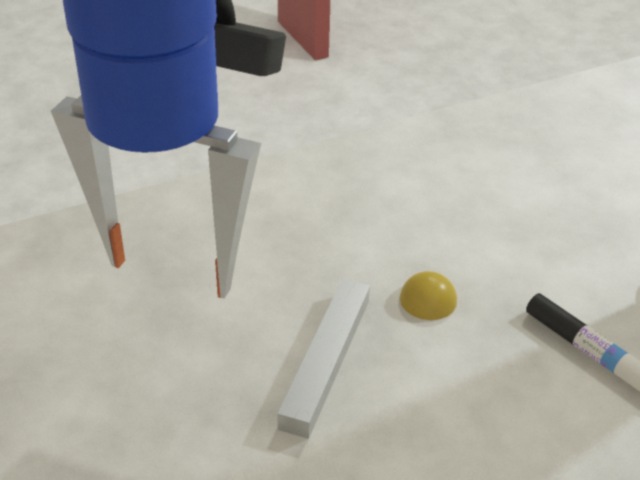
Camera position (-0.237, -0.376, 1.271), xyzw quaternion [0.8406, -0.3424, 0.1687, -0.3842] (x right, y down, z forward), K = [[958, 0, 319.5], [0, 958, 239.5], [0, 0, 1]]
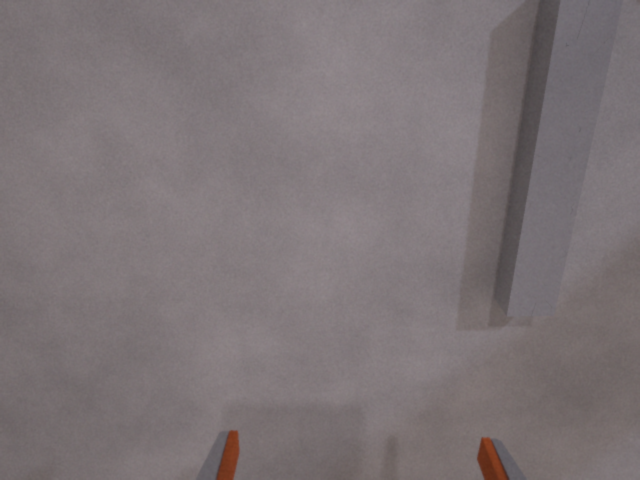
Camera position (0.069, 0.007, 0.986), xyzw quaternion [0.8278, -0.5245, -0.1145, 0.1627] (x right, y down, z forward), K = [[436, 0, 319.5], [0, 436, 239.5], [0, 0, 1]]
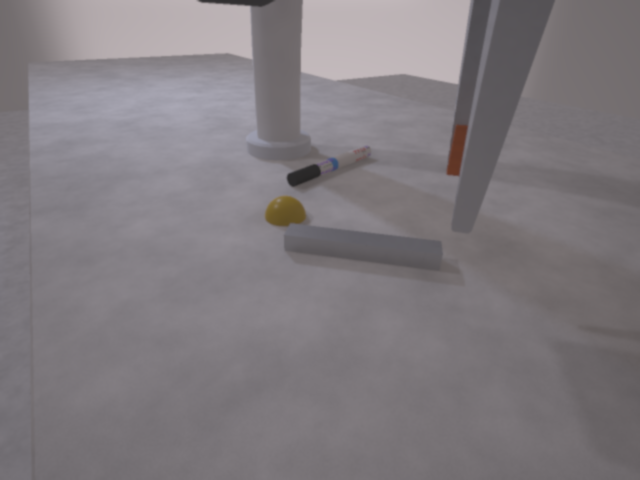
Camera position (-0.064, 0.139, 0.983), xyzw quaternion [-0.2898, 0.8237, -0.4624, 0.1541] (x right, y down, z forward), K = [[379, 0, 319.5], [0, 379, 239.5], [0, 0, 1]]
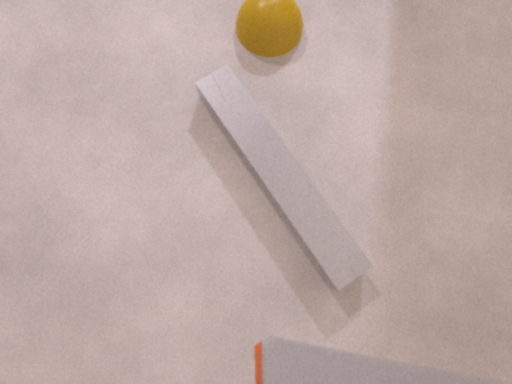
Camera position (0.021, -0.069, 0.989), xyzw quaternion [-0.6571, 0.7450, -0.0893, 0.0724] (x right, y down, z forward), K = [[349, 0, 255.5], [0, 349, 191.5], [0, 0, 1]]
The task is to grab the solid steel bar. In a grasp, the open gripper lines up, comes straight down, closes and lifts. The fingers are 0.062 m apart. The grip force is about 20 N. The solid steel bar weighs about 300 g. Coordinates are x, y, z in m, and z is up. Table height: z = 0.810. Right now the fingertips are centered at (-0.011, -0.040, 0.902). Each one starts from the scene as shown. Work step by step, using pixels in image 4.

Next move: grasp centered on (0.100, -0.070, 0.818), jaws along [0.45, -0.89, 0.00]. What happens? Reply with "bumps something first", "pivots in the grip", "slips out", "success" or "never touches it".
Open fingertips: (186, 152) and (284, 91)
Their height above the table: 0.008 m
Way in: clear.
The fingers overlap it by 0.008 m from their tips.
Width at the pads: 0.019 m
Once gripped, the pads press on it head-on.
Weight: about 300 g
Center of mass: (277, 173), 0.036 m horizontally from the middle of where it's gripped
The pads can hold that.
Answer: success

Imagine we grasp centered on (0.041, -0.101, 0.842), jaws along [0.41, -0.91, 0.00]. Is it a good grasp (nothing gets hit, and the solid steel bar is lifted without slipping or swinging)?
Open fingertips: (261, 255) and (382, 181)
Their height above the table: 0.032 m
Way in: clear.
Between the pads: nothing. They close 0.017 m short of it.
Answer: No.
